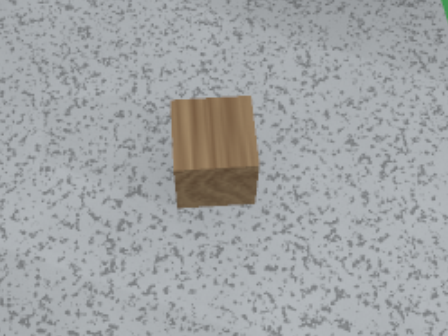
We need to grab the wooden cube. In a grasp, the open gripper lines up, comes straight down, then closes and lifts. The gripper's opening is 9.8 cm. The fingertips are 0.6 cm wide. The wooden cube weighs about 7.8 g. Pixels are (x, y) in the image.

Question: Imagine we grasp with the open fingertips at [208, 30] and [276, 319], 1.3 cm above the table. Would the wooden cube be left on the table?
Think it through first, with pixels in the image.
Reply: Way in: clear.
The fingers overlap it by 1.1 cm from their tips.
Width at the pads: 2.4 cm
Once gripped, the pads press on it head-on.
Weight: about 7.8 g
Center of mass: [213, 153], 0.7 cm horizontally from the middle of where it's gripped
The pads can hold that.
Answer: No.
